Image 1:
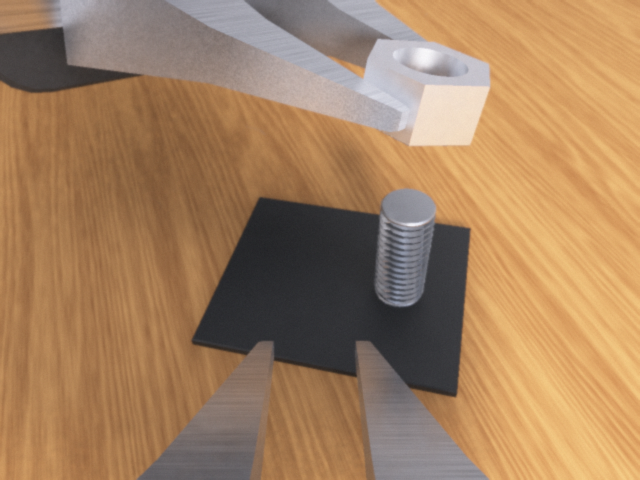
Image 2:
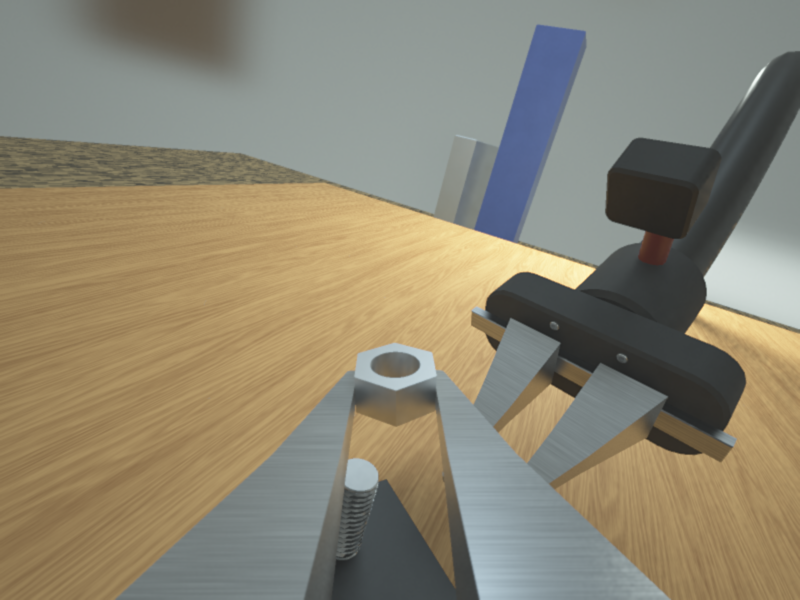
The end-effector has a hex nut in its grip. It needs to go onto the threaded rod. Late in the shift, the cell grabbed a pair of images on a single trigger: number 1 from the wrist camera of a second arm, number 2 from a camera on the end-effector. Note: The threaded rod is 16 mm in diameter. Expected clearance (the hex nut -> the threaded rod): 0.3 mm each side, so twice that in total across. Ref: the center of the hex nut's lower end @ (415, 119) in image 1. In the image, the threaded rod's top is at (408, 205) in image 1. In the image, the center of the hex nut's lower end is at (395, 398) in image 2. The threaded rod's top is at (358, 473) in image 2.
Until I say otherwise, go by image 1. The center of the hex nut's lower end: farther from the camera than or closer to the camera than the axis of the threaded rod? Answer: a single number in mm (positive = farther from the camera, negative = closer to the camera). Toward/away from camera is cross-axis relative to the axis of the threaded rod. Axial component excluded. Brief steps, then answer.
Image 1: bottom at (415, 119), threaded rod at (408, 205)
Image 2: bottom at (395, 398), threaded rod at (358, 473)
Let g be the gap along the axis, d the offset away from image 1's camera, and s the offset to the right in image 1
s ≈ -0.9 mm
In image 1 it looks 19.8 mm out along the axis: 0.74 g + 0.67 d = 19.8
In image 2 it looks 25.5 mm out along the axis: 0.69 g - 0.46 d + 0.55 s = 25.5
Solving: g = 33.0 mm, d = -6.9 mm
Answer: -6.9
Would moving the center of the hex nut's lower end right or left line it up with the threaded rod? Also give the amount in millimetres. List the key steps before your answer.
Bottom at (415, 119), threaded rod at (408, 205)
Gap along the axis ≈ 32.9 mm
Pushed straight on, it lands at (403, 222)
Its miss has a component of 3.4 px left
Scale that way ≈ 3.67 px/mm
Offset = 3.4 / 3.67 = 0.9 mm
Answer: right, 0.9 mm
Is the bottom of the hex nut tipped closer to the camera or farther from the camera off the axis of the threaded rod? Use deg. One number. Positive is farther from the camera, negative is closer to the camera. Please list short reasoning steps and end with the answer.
If it were straight, the hex nut would be seen about 56° from end-on
It's seen about 67° from end-on
Its upper end leans 67 - 56 = 11° farther from the camera, so its bottom points closer to the camera
Answer: -11
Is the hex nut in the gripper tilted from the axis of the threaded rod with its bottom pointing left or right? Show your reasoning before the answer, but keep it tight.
Bottom at (415, 119)
10 mm back along its center line: (426, 77)
If it were straight, that would be at (419, 80)
The difference has a component of 6.4 px right
At about 4.63 px/mm, that's 6.4 / 4.63 = 1.4 mm
Its upper end leans asin(1.4 / 10) = 8° that way, so its bottom points left
Answer: left
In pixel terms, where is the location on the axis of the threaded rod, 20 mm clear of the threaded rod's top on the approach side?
(415, 147)
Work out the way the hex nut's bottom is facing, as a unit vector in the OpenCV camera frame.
[-0.15, 0.79, 0.59]
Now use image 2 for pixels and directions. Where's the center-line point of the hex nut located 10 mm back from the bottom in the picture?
(395, 373)
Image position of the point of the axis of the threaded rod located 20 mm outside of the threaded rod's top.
(369, 431)
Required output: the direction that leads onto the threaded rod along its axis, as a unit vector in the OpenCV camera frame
[-0.22, 0.90, 0.37]
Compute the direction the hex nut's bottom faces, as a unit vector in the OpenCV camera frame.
[0.00, 0.93, 0.37]
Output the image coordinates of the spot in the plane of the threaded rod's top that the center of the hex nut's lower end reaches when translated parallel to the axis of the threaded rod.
(375, 470)
